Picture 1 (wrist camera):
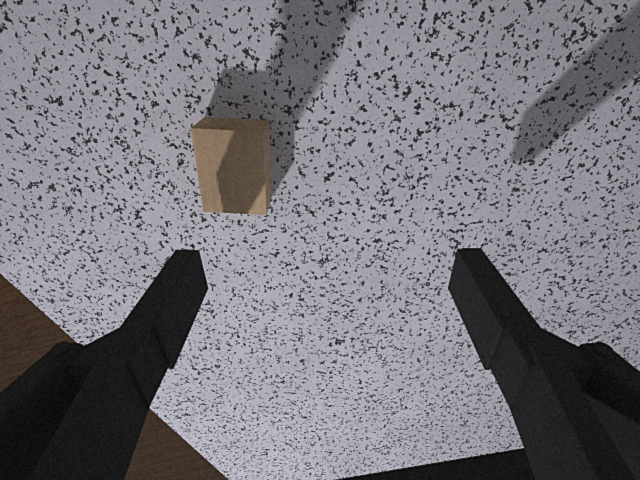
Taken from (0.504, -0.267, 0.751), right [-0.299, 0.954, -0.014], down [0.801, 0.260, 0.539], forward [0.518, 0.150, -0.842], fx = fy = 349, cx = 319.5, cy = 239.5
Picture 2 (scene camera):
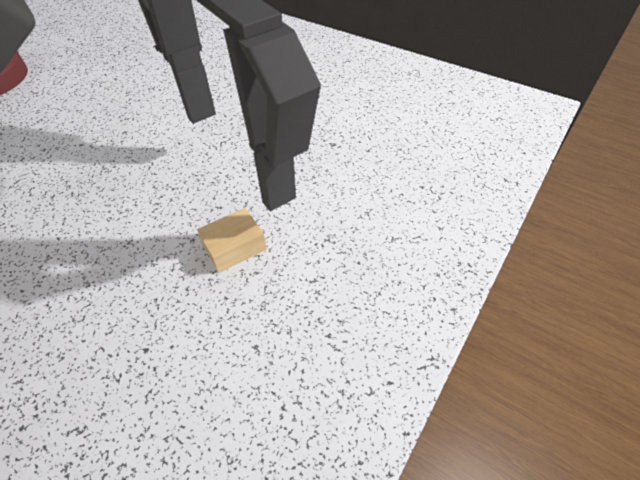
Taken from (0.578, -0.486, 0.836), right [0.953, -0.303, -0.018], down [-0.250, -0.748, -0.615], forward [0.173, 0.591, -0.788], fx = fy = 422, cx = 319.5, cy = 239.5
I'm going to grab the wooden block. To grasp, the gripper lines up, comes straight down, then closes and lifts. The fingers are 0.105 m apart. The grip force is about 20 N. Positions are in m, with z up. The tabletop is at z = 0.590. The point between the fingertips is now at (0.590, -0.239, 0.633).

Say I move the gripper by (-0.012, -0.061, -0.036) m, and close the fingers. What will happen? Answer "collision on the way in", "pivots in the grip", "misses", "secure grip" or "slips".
secure grip
